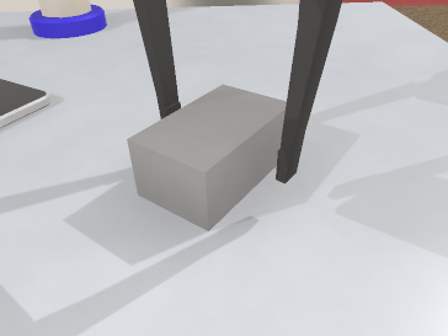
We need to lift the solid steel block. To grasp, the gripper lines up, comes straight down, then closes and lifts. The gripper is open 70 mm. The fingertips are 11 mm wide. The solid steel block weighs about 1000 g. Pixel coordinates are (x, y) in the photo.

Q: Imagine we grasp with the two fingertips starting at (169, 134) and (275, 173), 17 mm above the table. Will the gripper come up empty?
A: No.
